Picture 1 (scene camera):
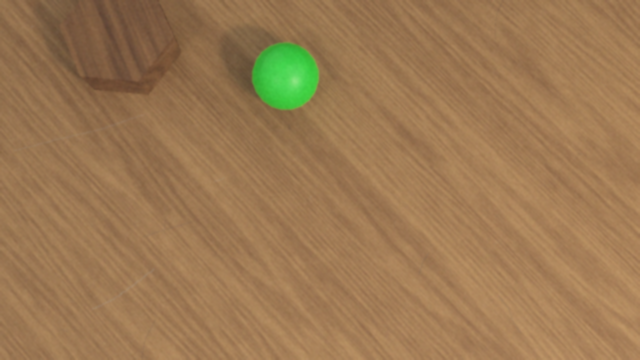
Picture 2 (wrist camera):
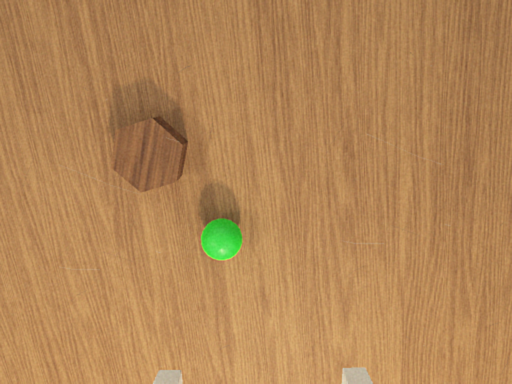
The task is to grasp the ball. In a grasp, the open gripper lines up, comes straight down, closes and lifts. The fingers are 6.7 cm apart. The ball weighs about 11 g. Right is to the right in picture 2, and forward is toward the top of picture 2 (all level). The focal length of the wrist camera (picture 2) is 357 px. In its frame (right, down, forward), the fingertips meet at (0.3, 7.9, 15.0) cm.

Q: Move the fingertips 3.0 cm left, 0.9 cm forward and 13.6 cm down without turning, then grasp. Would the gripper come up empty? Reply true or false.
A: false
